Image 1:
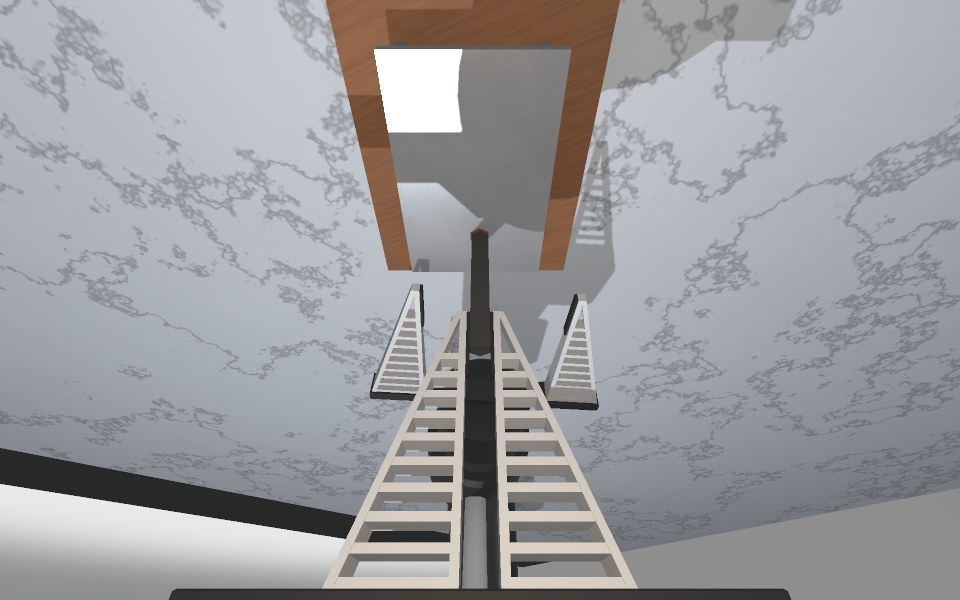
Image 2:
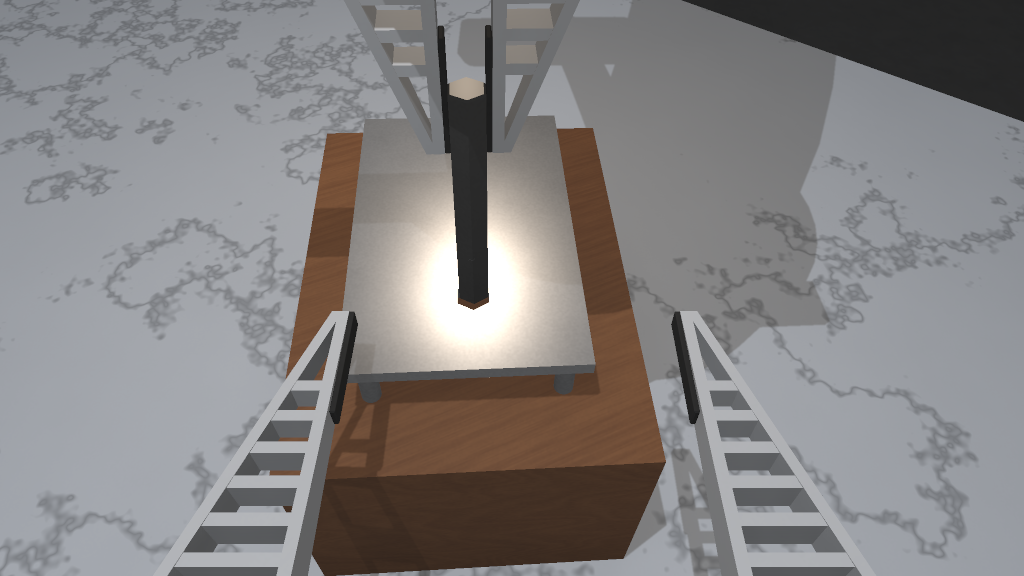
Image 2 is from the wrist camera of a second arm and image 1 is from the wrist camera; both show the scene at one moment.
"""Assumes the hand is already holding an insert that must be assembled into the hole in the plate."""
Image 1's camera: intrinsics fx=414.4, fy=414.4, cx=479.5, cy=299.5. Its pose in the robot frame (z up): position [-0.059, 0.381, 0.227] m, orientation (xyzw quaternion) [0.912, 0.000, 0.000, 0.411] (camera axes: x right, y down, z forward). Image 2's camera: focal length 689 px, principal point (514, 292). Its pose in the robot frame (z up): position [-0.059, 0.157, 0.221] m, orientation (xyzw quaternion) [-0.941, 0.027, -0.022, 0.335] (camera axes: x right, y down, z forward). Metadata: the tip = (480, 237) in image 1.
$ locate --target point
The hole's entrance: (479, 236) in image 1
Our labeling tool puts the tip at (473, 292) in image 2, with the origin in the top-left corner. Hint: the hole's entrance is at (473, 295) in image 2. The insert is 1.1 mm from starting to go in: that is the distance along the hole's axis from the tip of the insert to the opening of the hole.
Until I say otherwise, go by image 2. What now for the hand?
It's lined up and straight, so push it straight in.
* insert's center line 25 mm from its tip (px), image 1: (480, 278)
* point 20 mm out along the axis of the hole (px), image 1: (479, 268)
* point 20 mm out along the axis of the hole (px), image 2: (471, 240)
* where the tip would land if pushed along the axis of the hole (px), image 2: (473, 294)
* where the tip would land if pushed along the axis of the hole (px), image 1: (480, 235)
